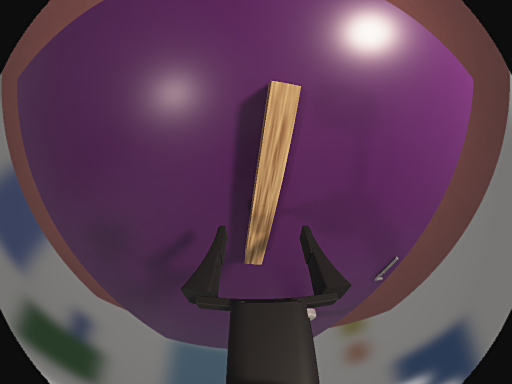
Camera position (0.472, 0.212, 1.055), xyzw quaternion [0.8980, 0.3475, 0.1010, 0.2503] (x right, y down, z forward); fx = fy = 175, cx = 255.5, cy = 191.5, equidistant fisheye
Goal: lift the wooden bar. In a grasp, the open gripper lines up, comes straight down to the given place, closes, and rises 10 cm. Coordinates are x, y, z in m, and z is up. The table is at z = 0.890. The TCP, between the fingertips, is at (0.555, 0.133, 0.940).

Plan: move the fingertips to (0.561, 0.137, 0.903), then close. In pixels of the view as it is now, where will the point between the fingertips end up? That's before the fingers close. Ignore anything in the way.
(269, 209)

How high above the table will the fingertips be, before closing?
0.013 m

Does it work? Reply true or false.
true

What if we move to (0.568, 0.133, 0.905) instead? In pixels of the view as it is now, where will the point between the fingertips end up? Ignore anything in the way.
(271, 216)

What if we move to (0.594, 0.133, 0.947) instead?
(292, 255)

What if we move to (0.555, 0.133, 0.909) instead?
(262, 212)

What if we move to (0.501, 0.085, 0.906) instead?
(197, 209)
